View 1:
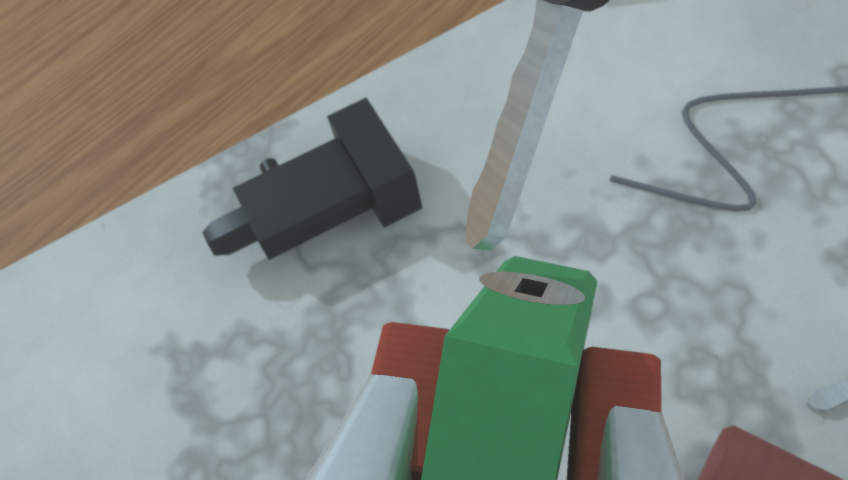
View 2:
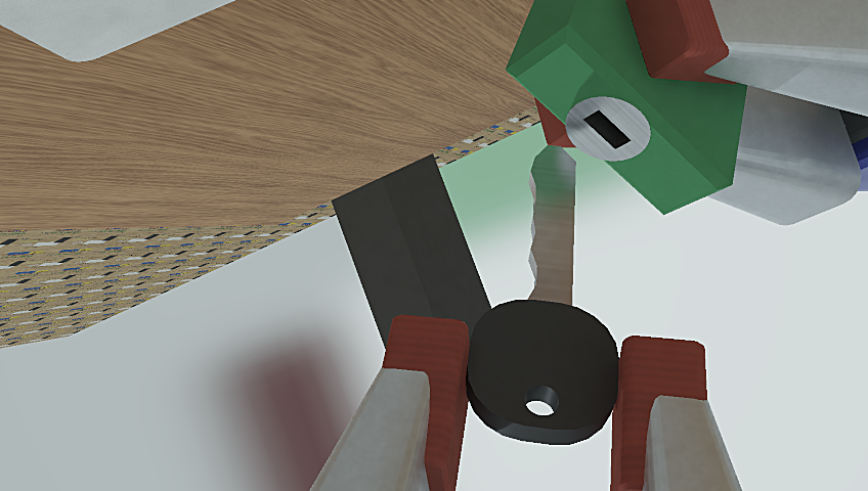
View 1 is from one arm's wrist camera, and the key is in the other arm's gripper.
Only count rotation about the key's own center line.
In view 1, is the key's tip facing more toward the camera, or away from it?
Away
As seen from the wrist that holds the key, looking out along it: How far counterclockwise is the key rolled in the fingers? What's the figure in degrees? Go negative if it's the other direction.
-6
